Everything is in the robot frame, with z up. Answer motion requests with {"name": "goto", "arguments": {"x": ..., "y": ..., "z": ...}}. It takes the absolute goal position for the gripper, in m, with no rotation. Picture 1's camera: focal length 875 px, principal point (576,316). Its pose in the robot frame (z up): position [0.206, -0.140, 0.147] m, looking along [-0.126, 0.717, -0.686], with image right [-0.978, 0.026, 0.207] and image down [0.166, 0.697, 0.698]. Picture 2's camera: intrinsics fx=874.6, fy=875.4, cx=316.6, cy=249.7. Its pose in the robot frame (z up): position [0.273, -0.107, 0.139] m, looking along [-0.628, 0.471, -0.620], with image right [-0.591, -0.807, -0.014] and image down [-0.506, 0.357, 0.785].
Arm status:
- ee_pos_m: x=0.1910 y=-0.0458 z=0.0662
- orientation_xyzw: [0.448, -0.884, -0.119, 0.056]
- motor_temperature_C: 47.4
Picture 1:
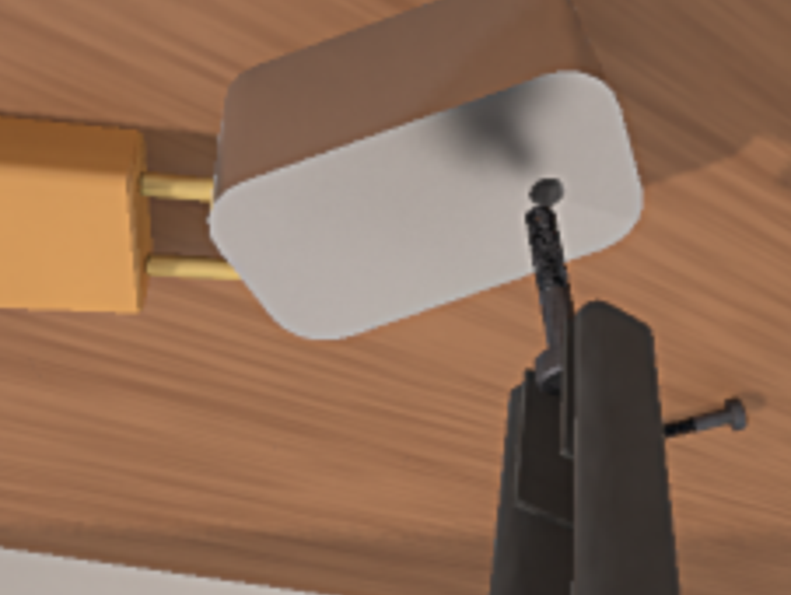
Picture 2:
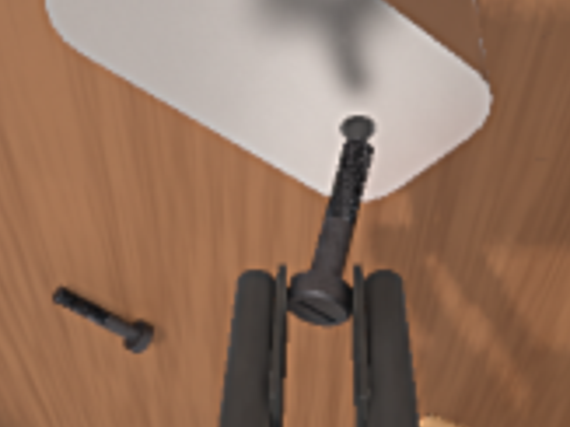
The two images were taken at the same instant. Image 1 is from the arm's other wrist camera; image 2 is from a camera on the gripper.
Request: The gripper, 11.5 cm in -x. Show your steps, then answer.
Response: Now at x=0.1910 y=-0.0458 z=0.0662
Move by x=-0.1150 y=0.0000 z=0.0000
x: 0.1910 - 0.1150 = 0.0760
y: -0.0458 + 0.0000 = -0.0458
z: 0.0662 + 0.0000 = 0.0662
So: {"name": "goto", "arguments": {"x": 0.0760, "y": -0.0458, "z": 0.0662}}

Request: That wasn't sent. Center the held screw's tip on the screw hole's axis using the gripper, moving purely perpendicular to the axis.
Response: {"name": "goto", "arguments": {"x": 0.1886, "y": -0.0441, "z": 0.0662}}

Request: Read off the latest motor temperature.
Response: 47.4 C
